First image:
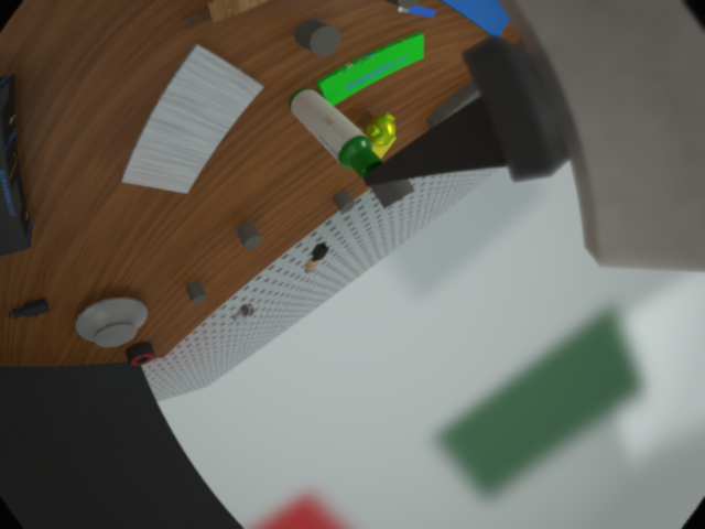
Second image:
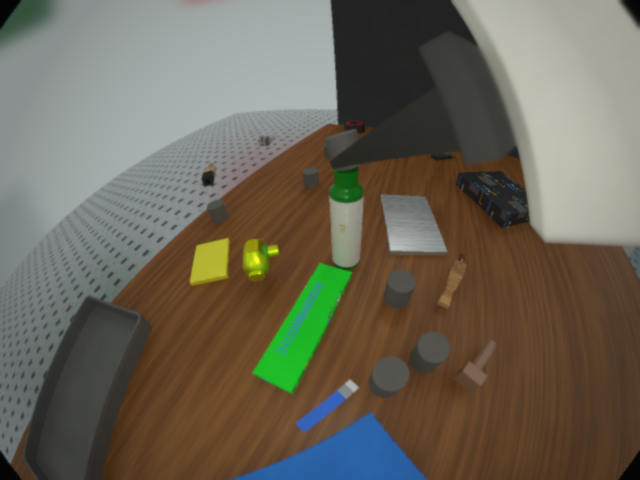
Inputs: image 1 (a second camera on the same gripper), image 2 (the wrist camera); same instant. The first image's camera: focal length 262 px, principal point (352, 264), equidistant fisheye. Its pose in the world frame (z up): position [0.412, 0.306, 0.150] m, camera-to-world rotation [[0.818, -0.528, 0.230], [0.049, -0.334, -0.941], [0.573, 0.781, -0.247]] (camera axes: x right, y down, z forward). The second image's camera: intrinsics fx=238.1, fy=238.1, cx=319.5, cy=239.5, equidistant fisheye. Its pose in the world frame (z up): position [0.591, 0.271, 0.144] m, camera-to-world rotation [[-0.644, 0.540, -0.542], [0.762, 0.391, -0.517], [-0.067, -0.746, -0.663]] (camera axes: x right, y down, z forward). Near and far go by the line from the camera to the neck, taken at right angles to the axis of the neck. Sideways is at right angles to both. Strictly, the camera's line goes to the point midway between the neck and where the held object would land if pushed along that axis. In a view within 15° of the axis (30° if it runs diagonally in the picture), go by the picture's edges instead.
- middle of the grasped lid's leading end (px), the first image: (379, 169)
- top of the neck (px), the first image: (373, 170)
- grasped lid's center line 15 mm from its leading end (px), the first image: (394, 192)
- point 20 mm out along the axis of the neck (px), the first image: (395, 195)
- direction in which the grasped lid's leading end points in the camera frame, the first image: [-0.54, -0.84, -0.10]
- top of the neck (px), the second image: (346, 168)
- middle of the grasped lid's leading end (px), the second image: (350, 165)
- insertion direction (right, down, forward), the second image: [0.07, 0.75, 0.66]
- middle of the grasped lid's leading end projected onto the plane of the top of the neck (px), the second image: (350, 170)
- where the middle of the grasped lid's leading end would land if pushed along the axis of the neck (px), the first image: (375, 164)
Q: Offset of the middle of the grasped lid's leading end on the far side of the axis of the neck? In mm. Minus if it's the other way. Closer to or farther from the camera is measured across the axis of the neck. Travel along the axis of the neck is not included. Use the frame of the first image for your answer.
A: -2.8
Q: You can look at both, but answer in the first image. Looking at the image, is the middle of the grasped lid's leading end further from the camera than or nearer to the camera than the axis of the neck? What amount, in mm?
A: nearer, 2.8 mm
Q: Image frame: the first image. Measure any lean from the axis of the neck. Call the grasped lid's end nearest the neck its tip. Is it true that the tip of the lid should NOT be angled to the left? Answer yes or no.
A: no
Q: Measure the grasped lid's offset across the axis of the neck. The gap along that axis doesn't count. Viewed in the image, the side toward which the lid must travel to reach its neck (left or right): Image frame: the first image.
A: Left
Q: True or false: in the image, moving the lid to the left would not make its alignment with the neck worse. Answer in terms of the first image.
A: True
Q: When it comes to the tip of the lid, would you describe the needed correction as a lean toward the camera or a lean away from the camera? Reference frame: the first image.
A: Away
